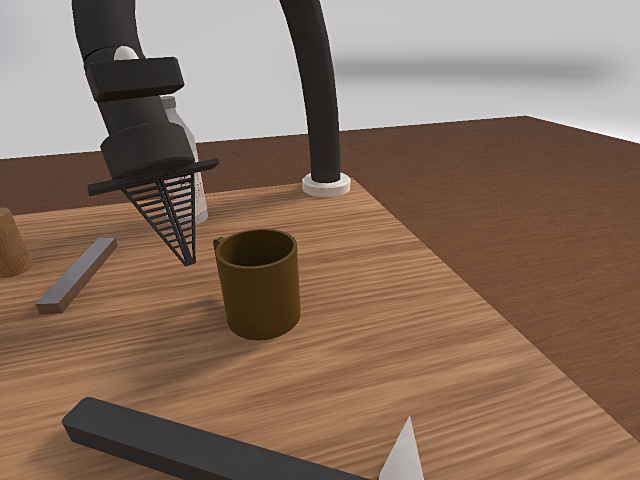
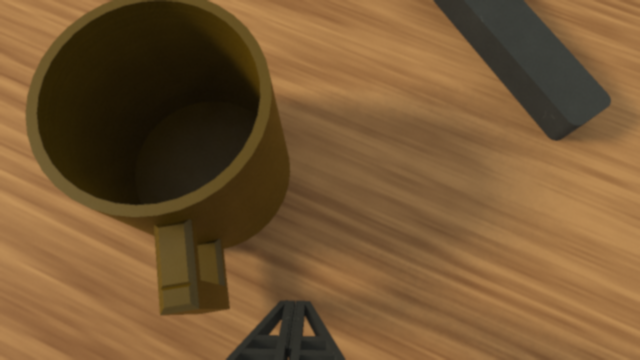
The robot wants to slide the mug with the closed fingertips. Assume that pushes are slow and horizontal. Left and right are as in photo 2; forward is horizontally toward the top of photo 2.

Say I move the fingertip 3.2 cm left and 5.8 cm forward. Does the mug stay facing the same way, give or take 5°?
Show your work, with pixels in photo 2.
The push goes from (295, 306) to (211, 145).
In photo 2, it goes mostly up.
The center of mass is at (192, 160). Projected to the push's height, it's at (180, 148).
The push's line passes right of the center of mass.
Pushing up, right of the center of mass, turns it counterclockwise.
Answer: No
